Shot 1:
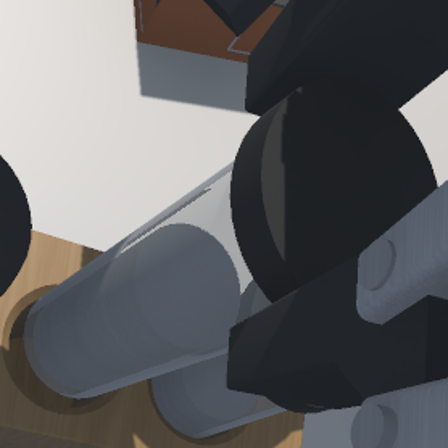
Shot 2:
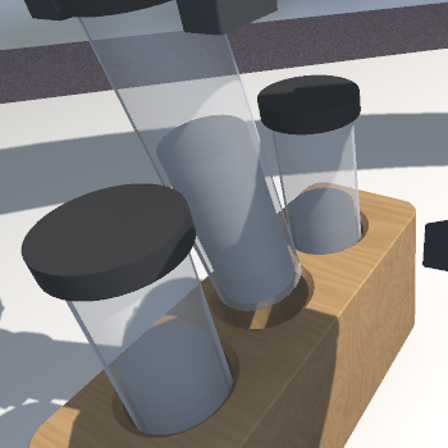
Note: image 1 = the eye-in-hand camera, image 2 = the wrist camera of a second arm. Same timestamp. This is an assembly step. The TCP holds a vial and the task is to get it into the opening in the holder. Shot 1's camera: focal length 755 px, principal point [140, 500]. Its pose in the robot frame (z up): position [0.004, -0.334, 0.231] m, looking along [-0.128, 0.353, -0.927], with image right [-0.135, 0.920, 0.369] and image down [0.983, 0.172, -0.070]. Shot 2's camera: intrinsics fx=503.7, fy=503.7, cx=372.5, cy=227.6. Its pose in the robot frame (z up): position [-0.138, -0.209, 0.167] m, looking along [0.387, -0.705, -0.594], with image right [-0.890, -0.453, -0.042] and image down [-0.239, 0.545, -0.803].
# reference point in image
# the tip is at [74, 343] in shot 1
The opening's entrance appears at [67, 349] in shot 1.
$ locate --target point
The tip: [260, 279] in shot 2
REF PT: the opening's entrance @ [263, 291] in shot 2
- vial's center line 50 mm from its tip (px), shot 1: [189, 286]
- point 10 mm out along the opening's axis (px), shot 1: [80, 338]
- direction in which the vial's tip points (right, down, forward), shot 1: [-0.48, 0.02, 0.88]
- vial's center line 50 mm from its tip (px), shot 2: [202, 138]
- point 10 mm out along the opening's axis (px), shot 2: [257, 266]
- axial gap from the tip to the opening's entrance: 5.1 mm
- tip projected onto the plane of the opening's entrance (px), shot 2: [263, 291]
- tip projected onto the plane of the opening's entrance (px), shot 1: [68, 349]

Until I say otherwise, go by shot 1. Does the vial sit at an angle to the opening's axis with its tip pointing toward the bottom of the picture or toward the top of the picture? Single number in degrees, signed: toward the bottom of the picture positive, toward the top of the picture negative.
-3

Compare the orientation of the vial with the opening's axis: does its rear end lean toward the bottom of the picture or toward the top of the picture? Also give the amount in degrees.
down, 3°

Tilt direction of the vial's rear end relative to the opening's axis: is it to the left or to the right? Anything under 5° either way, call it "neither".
right

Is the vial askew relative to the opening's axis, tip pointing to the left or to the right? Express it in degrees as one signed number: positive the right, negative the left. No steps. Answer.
-7

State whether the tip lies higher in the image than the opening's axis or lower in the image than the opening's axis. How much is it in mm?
0.0 mm

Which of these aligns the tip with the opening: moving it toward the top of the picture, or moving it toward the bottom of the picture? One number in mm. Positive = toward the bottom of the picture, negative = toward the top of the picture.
0.0

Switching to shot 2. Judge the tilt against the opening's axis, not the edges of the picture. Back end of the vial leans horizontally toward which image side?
Left

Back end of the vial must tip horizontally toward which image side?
Right
